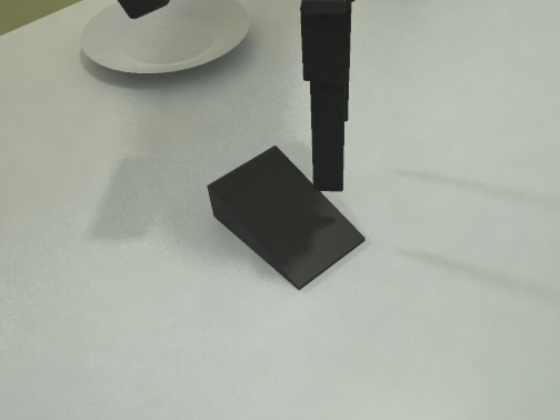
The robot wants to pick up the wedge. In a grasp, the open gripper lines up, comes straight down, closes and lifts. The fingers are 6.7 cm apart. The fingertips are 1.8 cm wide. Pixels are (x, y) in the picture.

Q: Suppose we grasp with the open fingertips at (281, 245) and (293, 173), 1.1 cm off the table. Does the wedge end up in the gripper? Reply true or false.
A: false
